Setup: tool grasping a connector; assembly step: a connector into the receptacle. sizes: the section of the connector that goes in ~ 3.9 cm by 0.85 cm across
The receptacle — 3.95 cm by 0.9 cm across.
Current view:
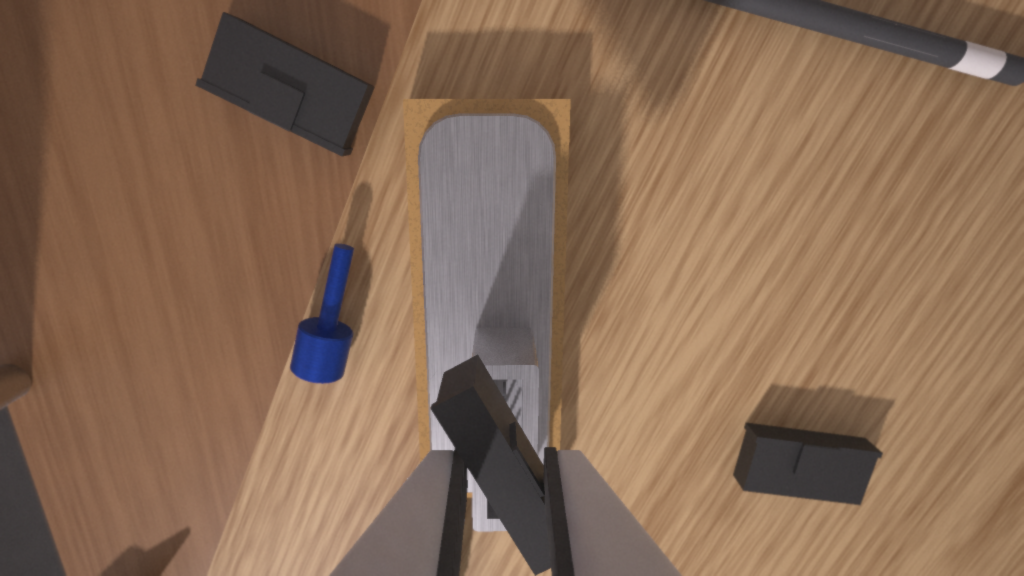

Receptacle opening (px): x=504, y=452
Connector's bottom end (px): x=504, y=435
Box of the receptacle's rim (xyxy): [485, 379, 523, 519]
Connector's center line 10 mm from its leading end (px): x=504, y=458
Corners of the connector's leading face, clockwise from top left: x=443, y=371, x=477, y=353, x=561, y=495, x=529, y=511
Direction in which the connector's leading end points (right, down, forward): [-0.01, -0.22, 0.98]
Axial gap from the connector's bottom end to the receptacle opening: 12 mm
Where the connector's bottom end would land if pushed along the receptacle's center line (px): x=504, y=408
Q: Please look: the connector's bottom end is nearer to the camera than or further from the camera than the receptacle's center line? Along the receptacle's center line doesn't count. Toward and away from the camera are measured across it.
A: Nearer
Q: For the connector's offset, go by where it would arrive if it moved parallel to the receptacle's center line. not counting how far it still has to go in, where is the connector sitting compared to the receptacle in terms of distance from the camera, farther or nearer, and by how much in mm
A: nearer, 12 mm
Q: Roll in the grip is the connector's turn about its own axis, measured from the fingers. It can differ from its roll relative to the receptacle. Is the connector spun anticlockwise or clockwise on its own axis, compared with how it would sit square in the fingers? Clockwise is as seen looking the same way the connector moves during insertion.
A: Anticlockwise
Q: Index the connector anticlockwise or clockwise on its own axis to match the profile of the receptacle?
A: Clockwise
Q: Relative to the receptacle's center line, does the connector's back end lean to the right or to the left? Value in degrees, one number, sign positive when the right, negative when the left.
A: 0.4
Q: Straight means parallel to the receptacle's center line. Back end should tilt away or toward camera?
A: away
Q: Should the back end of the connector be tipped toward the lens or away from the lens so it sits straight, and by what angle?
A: Away from the lens, 3.5°
